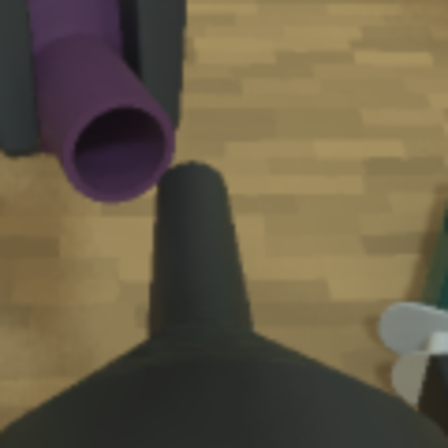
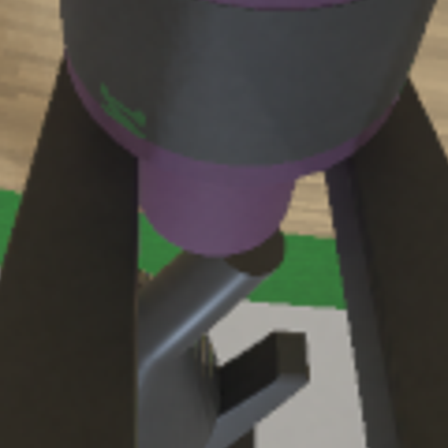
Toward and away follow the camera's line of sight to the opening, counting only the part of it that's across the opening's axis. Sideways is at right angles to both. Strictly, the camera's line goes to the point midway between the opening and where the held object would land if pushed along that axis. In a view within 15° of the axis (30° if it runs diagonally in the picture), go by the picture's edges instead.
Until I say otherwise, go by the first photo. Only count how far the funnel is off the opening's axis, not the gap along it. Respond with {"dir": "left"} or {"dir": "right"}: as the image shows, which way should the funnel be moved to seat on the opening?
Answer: {"dir": "left"}

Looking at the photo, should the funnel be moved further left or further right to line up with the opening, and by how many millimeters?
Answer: Further left, 4.0 mm

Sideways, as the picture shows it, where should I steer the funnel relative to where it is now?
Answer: Further left

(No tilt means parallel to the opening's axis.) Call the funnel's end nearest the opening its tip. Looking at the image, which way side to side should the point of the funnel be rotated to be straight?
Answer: Left

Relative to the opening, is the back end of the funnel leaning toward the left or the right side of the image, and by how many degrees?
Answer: Toward the left side, 16.1 degrees
